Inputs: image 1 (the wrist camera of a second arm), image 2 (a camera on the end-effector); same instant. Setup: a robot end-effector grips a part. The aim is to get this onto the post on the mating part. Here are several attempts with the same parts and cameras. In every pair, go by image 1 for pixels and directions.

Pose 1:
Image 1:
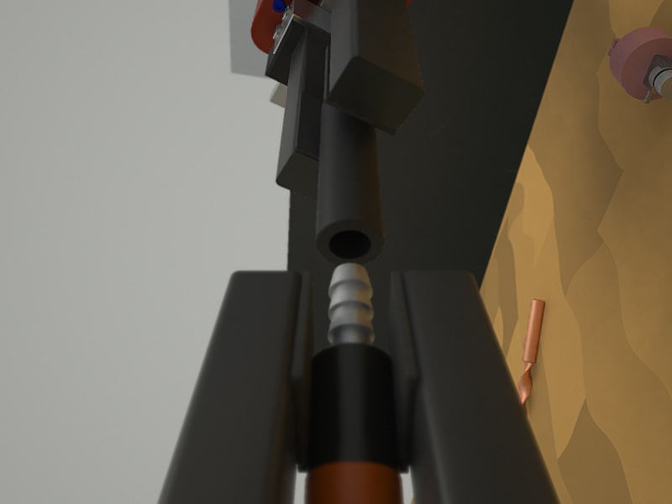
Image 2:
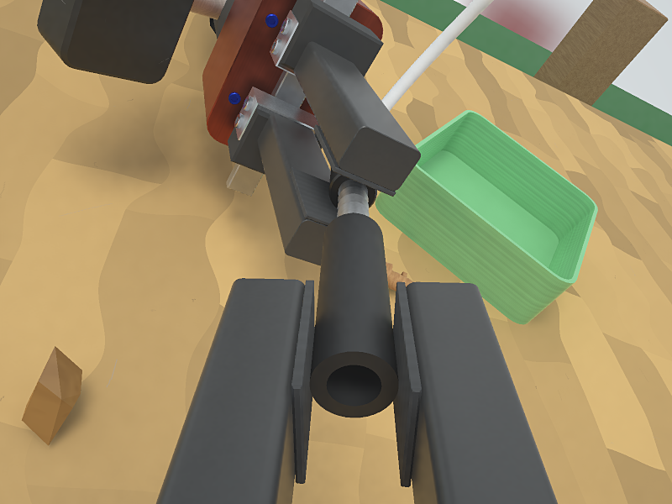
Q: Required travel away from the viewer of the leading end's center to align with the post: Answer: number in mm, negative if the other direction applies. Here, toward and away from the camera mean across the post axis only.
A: 0.0
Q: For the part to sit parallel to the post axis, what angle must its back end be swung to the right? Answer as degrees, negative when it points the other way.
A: 0

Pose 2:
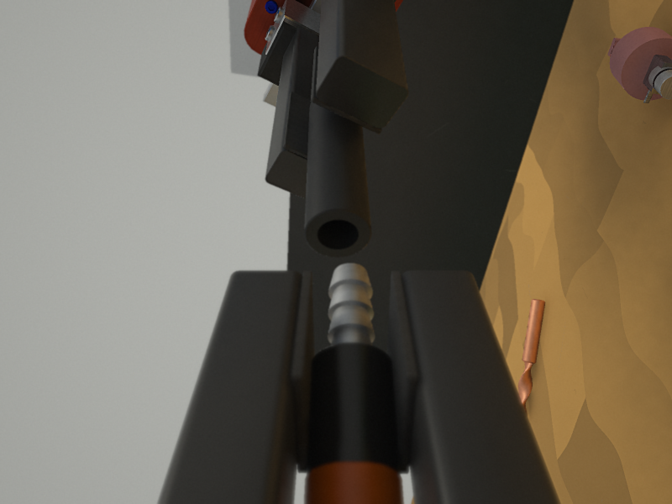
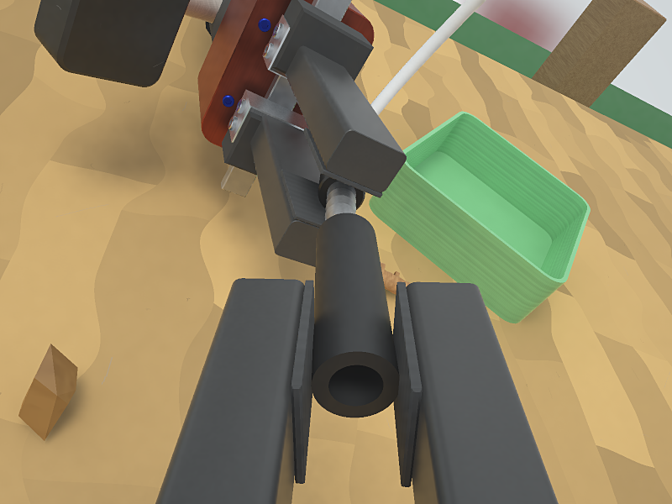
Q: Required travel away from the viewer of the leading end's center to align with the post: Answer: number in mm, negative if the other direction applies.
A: -0.4
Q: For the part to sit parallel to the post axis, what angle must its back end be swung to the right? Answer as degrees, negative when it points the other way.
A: +1

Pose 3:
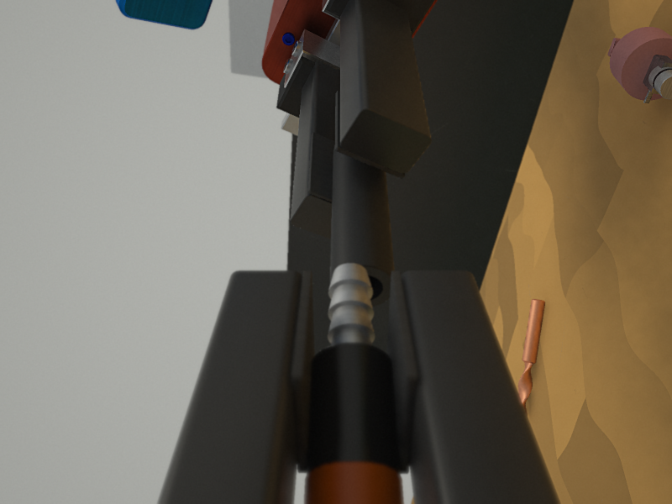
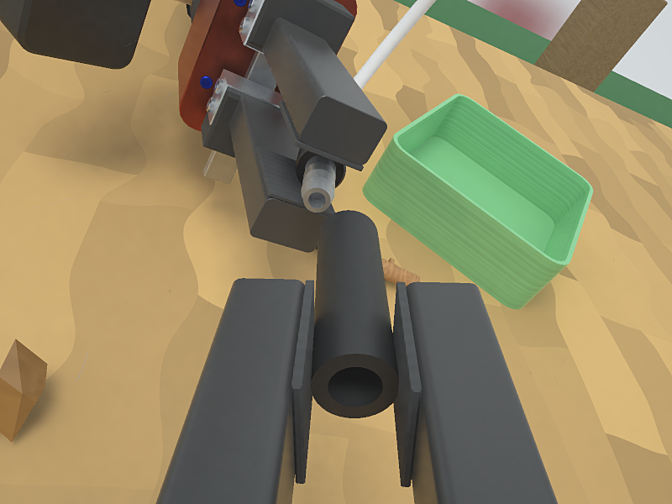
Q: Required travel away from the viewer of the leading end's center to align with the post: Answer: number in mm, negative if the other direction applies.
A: -10.4
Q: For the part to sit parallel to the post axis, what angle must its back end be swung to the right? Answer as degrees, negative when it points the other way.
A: 0

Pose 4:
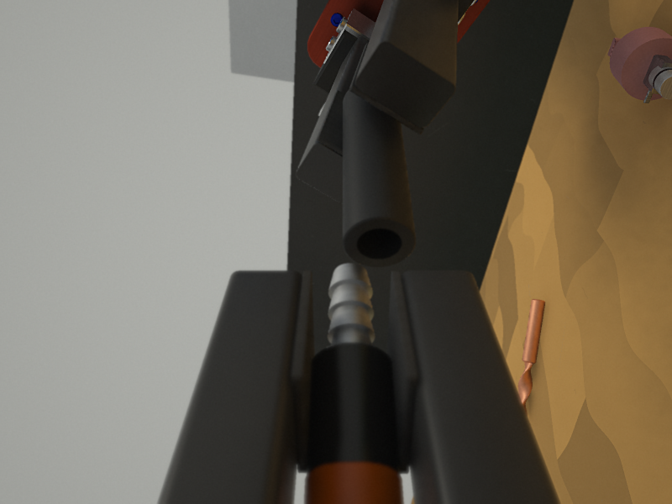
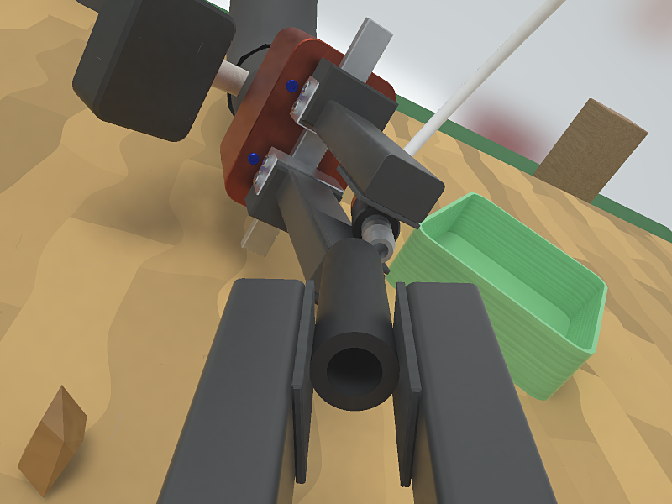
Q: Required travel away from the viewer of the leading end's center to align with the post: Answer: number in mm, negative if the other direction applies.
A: +4.4
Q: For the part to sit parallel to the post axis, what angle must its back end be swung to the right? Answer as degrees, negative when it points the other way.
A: 0

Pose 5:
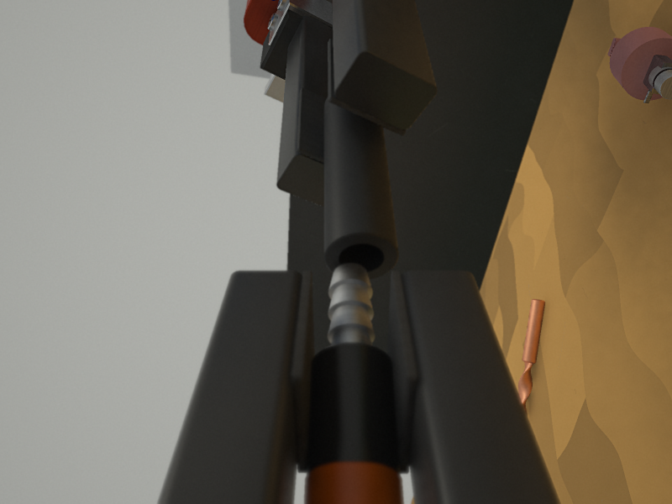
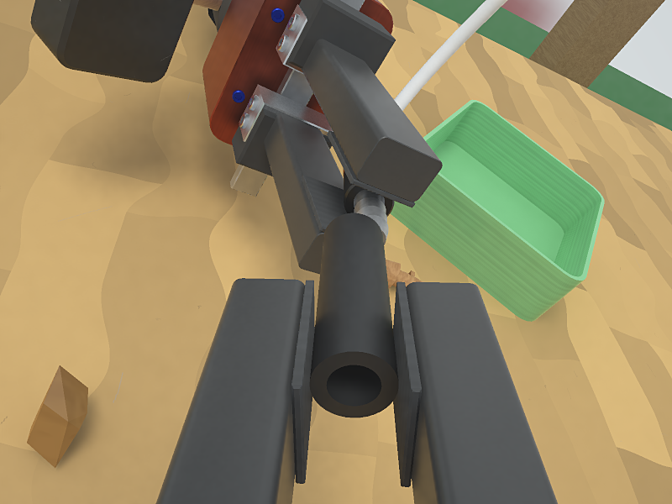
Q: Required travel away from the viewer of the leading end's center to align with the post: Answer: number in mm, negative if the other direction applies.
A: +4.2
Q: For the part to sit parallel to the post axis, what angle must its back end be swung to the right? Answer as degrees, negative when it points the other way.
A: +1

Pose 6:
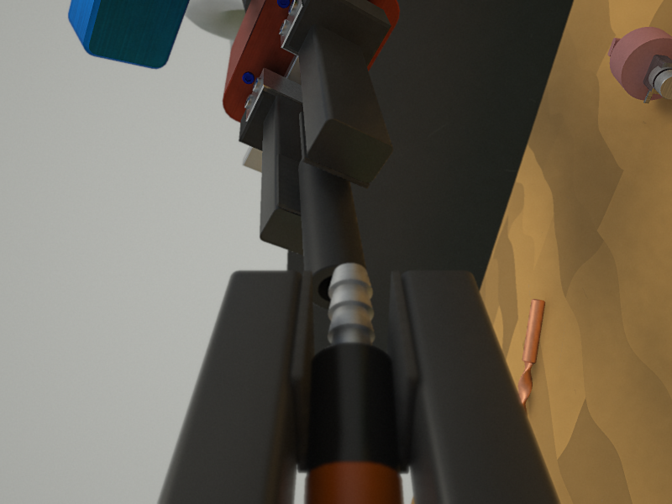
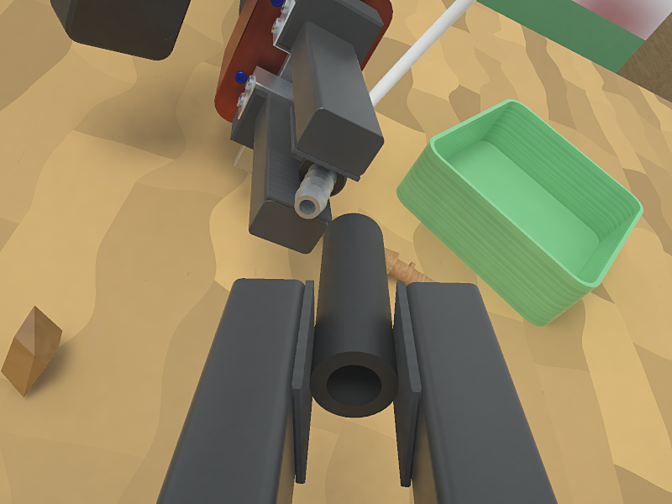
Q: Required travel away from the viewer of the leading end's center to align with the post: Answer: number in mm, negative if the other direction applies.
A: -13.3
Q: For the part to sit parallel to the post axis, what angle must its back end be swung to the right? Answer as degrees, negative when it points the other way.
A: +5
